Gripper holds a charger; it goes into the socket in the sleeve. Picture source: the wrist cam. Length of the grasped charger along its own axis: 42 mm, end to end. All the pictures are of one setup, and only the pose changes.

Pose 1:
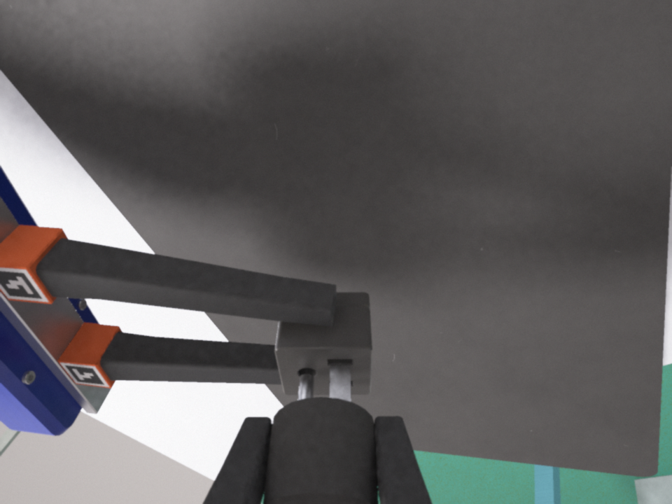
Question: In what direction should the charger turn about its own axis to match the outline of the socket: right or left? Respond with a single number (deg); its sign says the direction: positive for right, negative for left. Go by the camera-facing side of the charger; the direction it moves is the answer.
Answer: 0

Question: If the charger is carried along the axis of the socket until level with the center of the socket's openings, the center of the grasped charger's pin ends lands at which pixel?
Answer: [325, 373]

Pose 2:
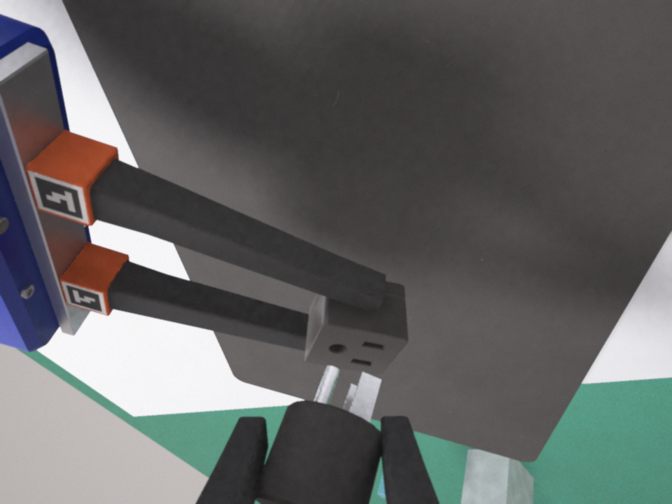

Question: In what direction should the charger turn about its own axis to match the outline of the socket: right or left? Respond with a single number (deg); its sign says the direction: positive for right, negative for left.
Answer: 1

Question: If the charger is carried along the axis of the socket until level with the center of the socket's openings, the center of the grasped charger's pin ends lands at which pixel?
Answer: [351, 340]
